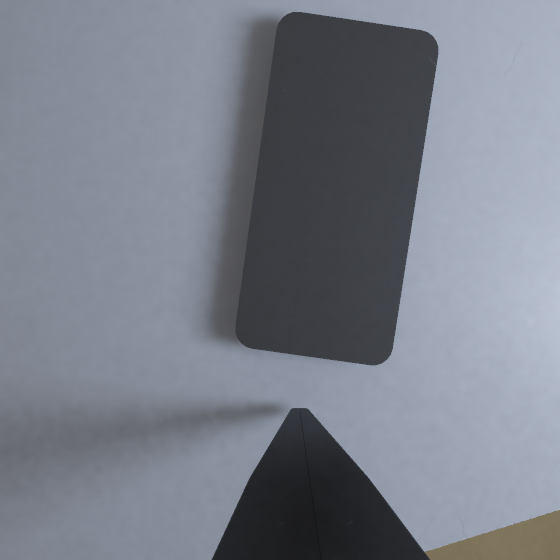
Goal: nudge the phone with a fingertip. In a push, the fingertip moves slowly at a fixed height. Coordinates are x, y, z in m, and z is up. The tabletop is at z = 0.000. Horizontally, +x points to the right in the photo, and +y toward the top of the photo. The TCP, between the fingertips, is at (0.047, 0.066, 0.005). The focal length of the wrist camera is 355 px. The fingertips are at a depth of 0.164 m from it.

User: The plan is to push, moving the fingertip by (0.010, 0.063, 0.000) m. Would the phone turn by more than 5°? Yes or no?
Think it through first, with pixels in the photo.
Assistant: The push goes from (299, 411) to (321, 275).
In the photo, it goes mostly up.
The center of mass is at (334, 193).
The push's line passes through the center of mass.
Pushing up, through the center of mass, slides it with almost no turn.
Answer: No
